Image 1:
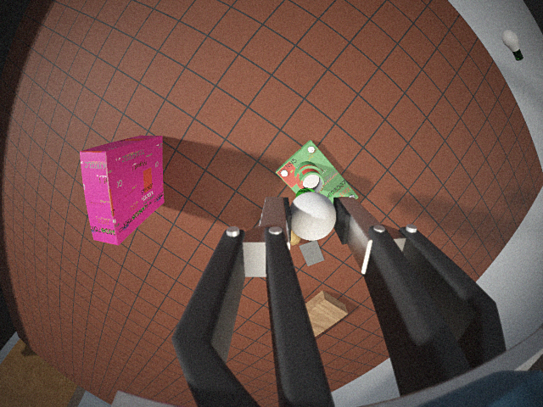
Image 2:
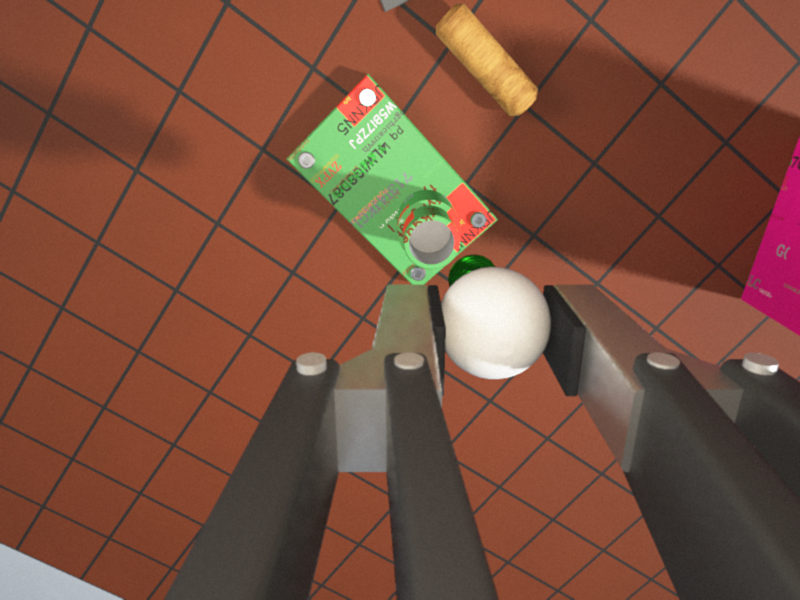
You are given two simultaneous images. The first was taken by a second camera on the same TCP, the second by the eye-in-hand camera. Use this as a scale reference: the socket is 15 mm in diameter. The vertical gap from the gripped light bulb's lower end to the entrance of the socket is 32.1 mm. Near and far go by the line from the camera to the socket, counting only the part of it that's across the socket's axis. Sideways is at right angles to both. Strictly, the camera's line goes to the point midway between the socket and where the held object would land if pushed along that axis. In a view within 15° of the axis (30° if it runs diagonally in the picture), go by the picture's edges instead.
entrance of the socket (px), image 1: [312, 184]
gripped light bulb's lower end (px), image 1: [306, 197]
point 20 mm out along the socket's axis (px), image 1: [317, 192]
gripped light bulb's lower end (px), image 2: [472, 277]
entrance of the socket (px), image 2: [431, 242]
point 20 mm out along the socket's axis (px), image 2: [436, 261]
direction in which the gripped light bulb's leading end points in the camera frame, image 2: [-0.03, -0.38, 0.92]
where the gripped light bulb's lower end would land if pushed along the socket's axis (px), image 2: [459, 245]
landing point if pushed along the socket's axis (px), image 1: [300, 183]
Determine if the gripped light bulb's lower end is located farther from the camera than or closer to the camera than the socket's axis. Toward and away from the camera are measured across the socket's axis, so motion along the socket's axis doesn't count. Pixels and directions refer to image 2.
farther
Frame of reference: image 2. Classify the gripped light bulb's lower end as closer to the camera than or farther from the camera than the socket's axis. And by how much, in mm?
farther, 4 mm
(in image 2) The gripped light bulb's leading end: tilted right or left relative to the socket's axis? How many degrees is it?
left, 1.1°
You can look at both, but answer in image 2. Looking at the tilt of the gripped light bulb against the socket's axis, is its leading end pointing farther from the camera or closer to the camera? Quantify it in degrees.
closer, 1.3°
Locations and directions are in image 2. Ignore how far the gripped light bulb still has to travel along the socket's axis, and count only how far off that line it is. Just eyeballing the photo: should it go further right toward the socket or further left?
It should go further left.
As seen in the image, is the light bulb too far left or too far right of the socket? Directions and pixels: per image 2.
Too far right
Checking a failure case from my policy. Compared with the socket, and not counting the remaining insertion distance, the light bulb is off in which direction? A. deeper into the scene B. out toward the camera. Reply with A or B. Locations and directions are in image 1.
B
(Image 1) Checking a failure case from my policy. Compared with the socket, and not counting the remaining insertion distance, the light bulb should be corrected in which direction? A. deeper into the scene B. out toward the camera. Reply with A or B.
A
